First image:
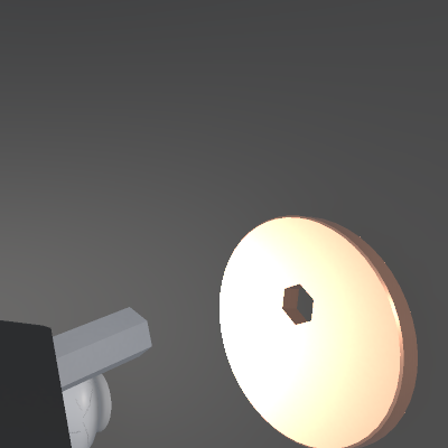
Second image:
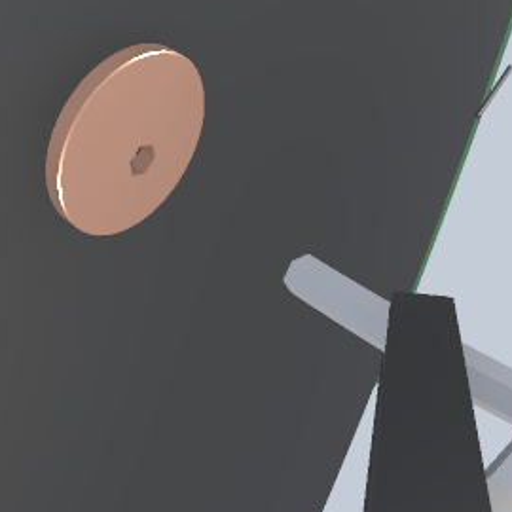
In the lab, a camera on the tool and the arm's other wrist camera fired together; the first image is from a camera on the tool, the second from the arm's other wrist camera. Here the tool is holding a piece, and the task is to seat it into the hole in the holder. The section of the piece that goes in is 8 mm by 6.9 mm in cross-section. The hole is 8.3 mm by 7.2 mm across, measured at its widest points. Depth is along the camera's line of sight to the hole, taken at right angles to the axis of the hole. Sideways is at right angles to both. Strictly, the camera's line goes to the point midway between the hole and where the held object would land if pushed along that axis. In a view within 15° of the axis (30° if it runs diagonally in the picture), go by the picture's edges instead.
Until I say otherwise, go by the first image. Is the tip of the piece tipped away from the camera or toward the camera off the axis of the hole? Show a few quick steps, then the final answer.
Tip at (136,330)
10 mm back along its center line: (93,348)
If it were straight, that would be at (87,331)
The difference has a component of 3.5 px toward the camera
At about 3.56 px/mm, that's 3.5 / 3.56 = 1.0 mm
Its back end leans asin(1.0 / 10) = 6° that way, so its tip points away from the camera
=> away

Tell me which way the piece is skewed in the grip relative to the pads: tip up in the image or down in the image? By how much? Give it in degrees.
0°

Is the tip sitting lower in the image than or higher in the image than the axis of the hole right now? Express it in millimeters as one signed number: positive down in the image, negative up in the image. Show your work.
Tip at (136,330), hole at (297,304)
Gap along the axis ≈ 44.6 mm
Pushed straight in, it lands at (316,326)
Its miss has a component of 22.9 px down in the image
Scale that way ≈ 5.43 px/mm
Offset = 22.9 / 5.43 = 4.2 mm
=> 4.2

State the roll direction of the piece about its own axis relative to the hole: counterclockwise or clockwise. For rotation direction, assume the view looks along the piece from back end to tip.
counterclockwise

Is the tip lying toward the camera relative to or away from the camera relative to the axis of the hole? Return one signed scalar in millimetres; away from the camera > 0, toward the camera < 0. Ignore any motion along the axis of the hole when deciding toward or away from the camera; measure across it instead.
-3.6

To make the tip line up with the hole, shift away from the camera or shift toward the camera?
away
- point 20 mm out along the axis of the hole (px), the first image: (225,304)
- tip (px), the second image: (297,271)
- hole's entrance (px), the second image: (142,160)
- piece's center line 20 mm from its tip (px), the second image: (382,324)
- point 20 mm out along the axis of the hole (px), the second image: (211,204)
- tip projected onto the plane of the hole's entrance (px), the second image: (125,162)
